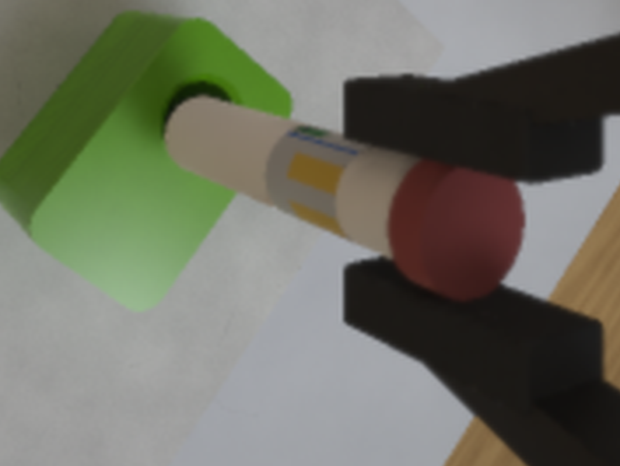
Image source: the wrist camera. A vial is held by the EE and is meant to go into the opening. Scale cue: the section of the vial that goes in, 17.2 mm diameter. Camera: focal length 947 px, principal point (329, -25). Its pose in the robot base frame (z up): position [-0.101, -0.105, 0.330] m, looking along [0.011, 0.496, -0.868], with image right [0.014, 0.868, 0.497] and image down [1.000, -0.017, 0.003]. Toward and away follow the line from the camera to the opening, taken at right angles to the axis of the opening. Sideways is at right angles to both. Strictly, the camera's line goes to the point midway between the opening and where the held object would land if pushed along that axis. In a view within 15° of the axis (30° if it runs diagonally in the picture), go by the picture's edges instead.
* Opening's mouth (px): (203, 119)
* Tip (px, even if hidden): (198, 133)
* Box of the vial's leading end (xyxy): [167, 99, 227, 166]
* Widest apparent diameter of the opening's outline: 76 px
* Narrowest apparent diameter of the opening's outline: 68 px
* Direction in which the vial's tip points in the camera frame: [-0.55, -0.01, 0.83]
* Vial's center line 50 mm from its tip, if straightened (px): (299, 173)
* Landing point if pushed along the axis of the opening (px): (182, 127)
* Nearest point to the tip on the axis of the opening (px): (219, 124)

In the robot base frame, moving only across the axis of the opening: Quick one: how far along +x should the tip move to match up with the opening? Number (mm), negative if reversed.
-1.5

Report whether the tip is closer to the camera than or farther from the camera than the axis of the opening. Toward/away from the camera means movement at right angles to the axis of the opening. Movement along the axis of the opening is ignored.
Closer

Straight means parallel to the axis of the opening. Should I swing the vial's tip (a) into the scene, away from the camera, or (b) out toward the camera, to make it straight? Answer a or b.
a

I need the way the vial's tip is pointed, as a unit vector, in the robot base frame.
[-0.01, -0.06, -1.00]

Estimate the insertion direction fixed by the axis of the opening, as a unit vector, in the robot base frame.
[0.00, 0.00, -1.00]

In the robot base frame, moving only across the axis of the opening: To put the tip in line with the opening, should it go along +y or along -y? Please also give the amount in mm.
+y, 5.3 mm
